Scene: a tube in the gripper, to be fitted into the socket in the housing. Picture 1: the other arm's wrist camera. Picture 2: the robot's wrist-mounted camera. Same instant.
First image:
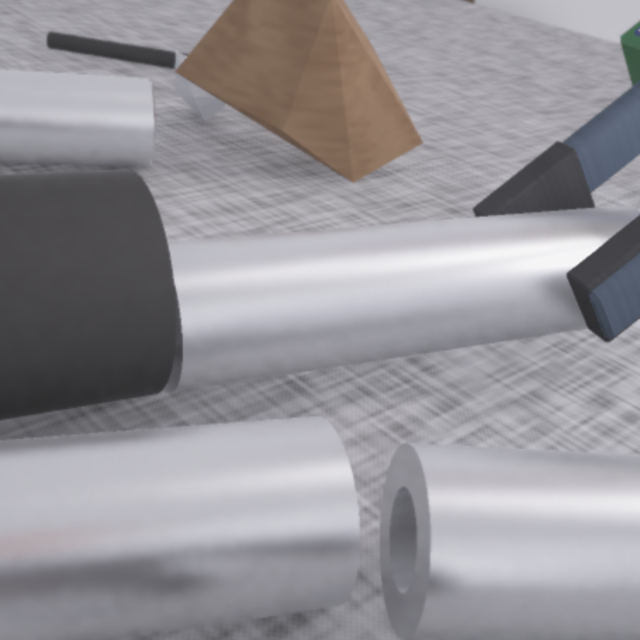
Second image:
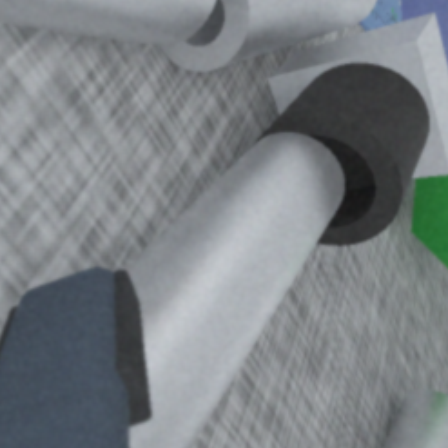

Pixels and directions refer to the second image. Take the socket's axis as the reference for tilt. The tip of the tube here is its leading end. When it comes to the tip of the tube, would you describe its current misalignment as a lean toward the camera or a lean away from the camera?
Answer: Away
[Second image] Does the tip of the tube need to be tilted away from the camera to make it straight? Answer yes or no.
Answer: no
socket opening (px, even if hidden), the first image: [137, 284]
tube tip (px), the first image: [160, 318]
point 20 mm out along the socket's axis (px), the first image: [236, 273]
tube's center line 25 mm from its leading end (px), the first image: [282, 303]
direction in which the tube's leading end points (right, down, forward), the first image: [-0.91, 0.13, -0.40]
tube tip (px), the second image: [291, 179]
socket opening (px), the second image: [319, 182]
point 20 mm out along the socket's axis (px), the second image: [295, 219]
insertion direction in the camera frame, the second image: [0.57, -0.44, 0.69]
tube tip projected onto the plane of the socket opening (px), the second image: [295, 173]
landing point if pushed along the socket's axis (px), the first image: [142, 320]
